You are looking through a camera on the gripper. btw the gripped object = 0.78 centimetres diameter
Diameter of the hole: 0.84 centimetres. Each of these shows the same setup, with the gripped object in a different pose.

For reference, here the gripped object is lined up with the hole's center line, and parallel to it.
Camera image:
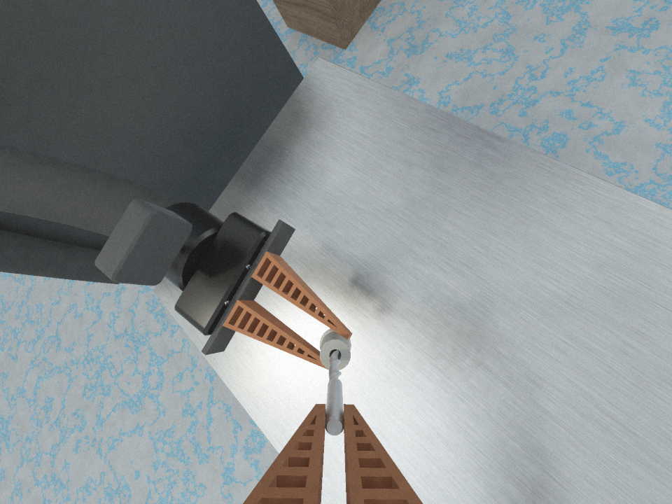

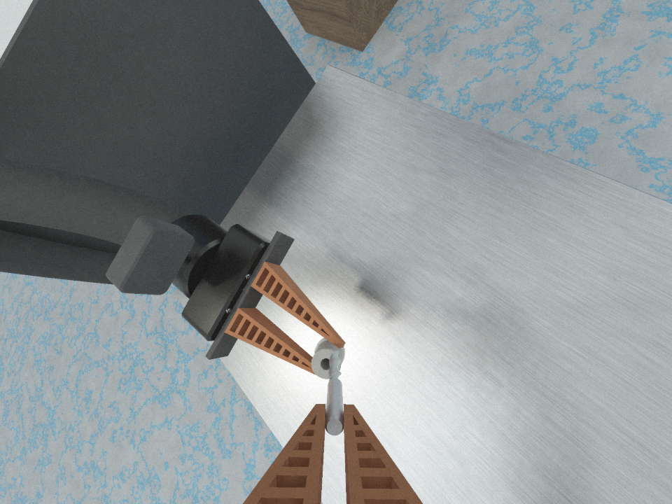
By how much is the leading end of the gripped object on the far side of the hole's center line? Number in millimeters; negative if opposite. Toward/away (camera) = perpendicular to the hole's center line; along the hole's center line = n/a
-10.2

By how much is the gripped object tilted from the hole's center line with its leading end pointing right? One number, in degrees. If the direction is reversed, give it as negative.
-4

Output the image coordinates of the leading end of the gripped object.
(335, 355)

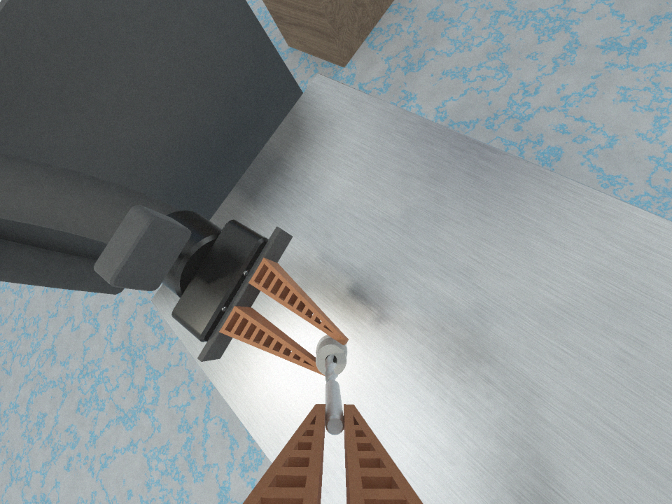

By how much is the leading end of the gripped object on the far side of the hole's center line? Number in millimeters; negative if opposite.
-1.1

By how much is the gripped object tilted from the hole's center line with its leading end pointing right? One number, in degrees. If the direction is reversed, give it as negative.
-2

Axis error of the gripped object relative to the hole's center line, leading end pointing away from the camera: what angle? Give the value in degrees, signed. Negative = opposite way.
-1

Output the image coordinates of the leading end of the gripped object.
(330, 359)

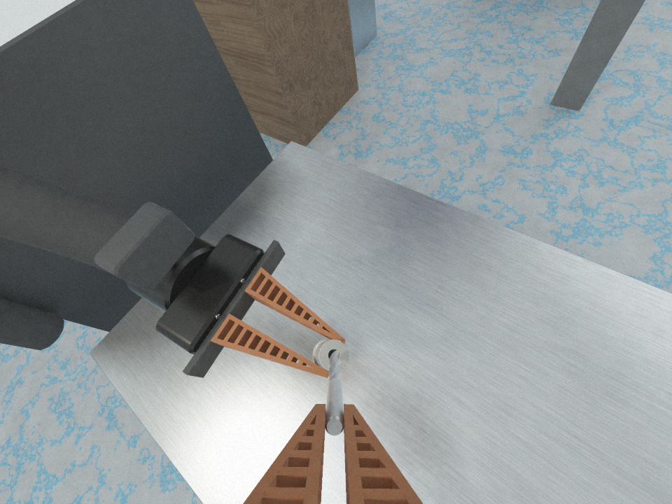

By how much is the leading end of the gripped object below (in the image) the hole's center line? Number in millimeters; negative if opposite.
0.0

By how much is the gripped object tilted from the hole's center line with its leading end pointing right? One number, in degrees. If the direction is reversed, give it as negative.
10

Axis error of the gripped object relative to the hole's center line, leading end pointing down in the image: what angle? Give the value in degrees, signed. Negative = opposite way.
-17

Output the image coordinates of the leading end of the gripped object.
(335, 355)

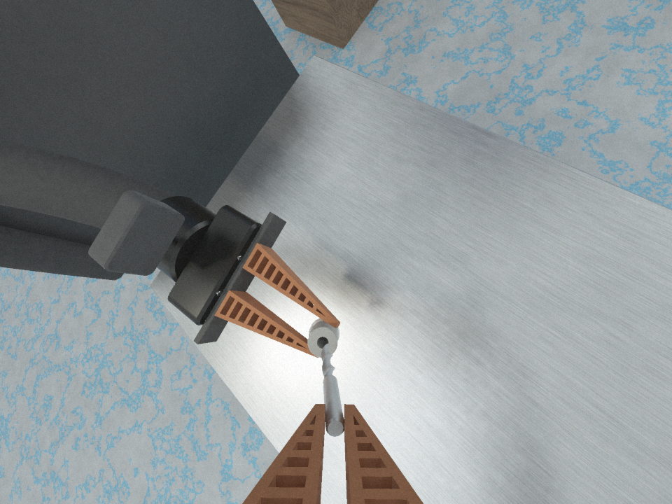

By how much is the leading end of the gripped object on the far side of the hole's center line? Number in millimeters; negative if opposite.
1.8

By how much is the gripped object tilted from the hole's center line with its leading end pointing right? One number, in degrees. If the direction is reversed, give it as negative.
-5

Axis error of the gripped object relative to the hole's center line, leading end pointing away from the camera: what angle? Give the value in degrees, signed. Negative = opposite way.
-3

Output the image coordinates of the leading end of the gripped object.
(326, 348)

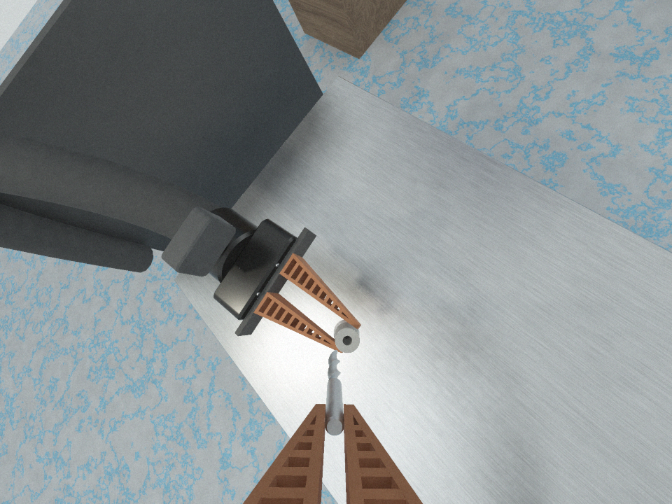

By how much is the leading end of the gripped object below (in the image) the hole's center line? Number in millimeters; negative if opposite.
-4.1

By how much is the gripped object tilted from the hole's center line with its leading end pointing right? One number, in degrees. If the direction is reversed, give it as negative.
-1

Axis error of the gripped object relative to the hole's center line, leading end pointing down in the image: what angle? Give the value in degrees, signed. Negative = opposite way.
0

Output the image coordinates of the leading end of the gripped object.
(334, 354)

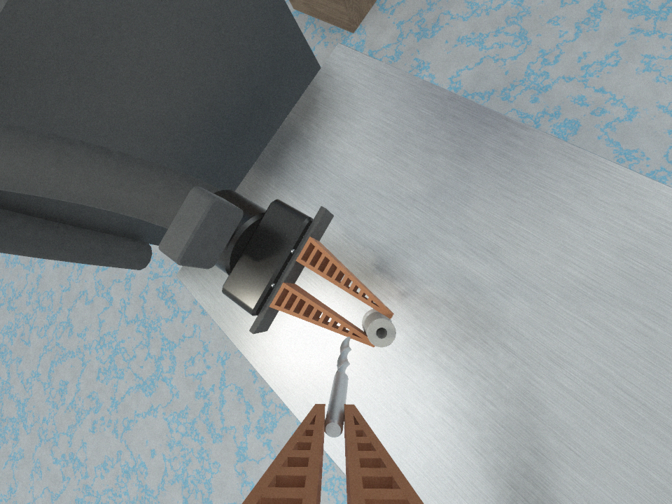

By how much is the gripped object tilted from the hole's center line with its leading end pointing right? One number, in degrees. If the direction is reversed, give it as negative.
7

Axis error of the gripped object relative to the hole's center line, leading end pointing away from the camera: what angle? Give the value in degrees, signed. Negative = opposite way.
-3

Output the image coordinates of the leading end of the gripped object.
(347, 341)

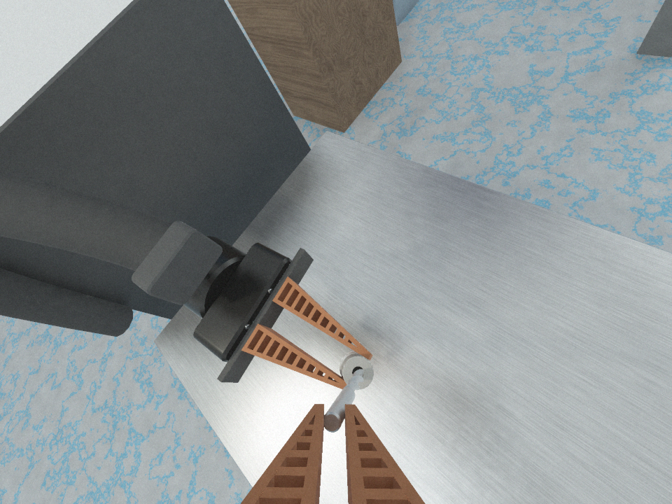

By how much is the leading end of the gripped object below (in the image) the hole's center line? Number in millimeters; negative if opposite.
0.8

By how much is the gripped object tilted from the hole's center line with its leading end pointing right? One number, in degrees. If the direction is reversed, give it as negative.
13

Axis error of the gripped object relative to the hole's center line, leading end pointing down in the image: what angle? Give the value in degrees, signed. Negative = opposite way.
-4

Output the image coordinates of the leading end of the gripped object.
(360, 374)
